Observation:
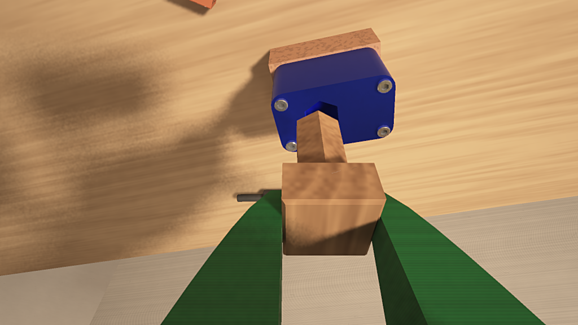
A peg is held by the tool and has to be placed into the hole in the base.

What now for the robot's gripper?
Roll the peg 12° anticlockwise, as seen from its tail end. Move the peg 0.0032 m to the right and 0.0134 m further from the camera. Then push it straight in.
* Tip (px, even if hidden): (316, 129)
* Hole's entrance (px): (321, 117)
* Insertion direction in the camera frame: [0.00, -0.67, 0.74]
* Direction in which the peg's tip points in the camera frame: [0.00, -0.67, 0.74]
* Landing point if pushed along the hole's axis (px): (312, 95)
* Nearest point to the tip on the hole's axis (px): (327, 152)
